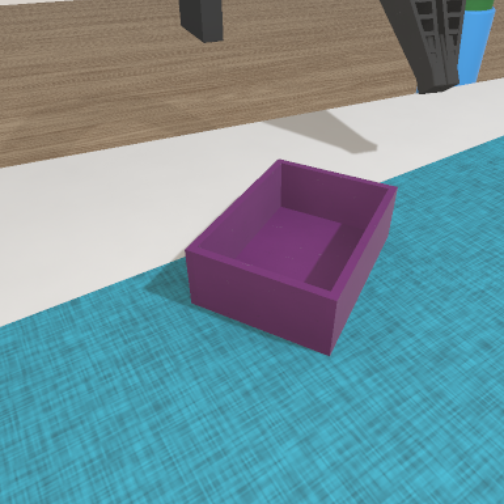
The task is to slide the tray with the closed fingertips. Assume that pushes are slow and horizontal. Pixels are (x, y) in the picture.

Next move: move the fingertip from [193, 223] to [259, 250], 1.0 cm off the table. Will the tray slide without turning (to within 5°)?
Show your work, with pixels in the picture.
In the picture, it goes mostly right.
The center of mass is at [299, 248].
The push's line passes below the center of mass.
Pushing right, below the center of mass, turns it counterclockwise.
Answer: No.
